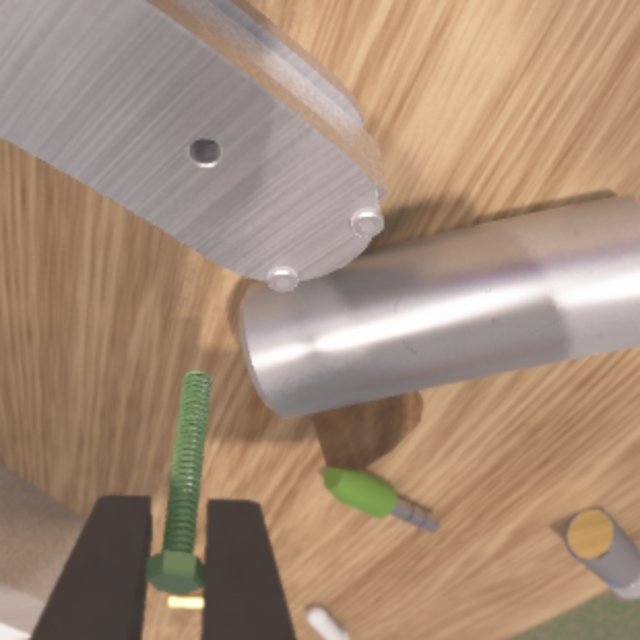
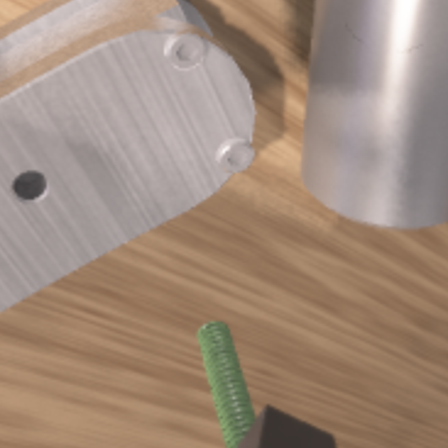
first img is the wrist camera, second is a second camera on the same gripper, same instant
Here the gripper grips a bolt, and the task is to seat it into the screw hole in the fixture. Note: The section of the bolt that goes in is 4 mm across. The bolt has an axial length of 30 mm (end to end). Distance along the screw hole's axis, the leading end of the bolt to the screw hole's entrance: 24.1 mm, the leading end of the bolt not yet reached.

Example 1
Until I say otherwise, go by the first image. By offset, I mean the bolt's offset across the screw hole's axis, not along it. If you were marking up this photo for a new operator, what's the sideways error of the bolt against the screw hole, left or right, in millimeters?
Right, 1.1 mm
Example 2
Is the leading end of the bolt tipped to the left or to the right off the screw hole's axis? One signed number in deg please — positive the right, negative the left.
+3
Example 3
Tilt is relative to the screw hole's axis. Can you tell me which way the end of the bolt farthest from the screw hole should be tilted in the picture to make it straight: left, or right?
Right
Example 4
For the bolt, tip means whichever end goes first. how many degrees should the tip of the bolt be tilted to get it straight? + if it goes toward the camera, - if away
+4°
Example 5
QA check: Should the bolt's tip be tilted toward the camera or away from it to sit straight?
The tip should be tilted 4° toward the camera.
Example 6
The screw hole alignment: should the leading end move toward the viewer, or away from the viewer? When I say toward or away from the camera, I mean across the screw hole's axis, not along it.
Toward
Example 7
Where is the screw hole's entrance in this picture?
x=205, y=153
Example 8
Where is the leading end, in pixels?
x=197, y=379
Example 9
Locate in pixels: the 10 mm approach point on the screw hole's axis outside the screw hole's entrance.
x=201, y=198
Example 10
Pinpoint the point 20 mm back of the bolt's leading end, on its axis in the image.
x=182, y=507
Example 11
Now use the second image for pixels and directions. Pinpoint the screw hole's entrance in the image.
x=30, y=187
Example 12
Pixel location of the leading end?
x=213, y=332
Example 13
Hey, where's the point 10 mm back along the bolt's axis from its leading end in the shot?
x=230, y=393
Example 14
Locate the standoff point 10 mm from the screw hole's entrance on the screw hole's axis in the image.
x=38, y=229
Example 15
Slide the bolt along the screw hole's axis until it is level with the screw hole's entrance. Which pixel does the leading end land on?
x=166, y=219
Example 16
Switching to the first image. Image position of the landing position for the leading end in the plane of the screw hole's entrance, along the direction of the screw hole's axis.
x=205, y=254
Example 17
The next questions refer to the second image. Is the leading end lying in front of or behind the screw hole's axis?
Behind
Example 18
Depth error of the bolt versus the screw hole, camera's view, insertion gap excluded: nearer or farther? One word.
farther
